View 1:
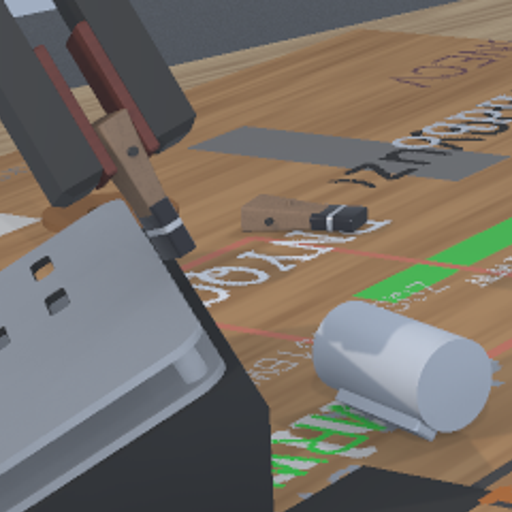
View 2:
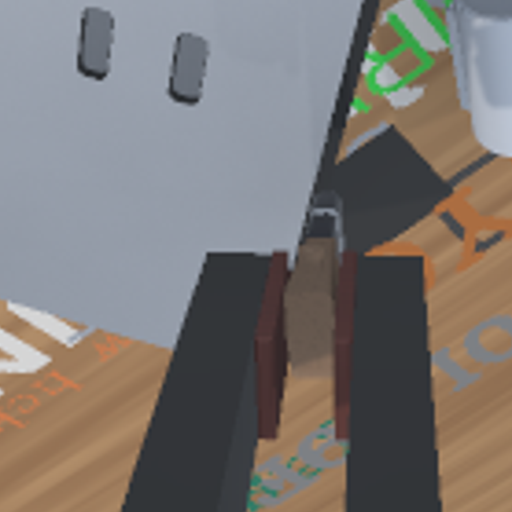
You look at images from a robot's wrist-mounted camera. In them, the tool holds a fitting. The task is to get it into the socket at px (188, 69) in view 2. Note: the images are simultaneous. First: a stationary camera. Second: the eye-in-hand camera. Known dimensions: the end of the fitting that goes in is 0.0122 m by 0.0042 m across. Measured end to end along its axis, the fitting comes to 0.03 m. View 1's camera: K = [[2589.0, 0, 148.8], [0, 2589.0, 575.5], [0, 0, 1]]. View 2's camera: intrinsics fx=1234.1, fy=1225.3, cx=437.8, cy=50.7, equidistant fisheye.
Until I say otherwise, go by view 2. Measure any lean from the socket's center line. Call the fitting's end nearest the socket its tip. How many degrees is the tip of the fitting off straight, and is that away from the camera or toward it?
11°, away from the camera

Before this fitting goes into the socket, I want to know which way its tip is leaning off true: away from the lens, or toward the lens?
Away from the lens

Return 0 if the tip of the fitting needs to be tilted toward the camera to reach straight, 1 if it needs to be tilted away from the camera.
0

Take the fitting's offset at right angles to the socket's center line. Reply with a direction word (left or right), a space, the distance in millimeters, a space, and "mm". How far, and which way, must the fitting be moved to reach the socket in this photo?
left 28 mm

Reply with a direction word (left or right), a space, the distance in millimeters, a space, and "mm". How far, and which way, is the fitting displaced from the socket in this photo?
right 28 mm

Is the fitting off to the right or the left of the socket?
It's off to the right.

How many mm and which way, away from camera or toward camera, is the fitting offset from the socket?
19 mm away from the camera.

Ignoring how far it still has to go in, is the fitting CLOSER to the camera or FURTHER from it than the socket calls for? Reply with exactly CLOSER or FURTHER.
FURTHER

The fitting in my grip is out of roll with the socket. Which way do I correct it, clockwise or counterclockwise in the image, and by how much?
Clockwise, by 18°.
